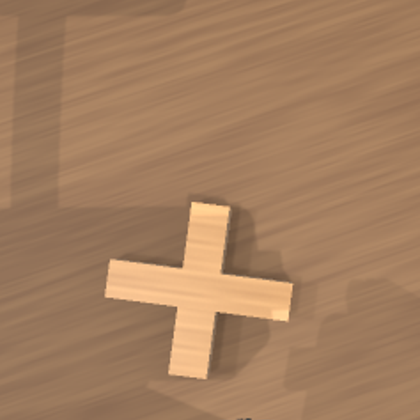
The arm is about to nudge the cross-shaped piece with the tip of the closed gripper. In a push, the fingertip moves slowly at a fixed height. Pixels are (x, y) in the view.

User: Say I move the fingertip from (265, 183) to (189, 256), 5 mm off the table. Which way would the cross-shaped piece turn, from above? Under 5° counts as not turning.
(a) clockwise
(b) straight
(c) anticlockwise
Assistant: c
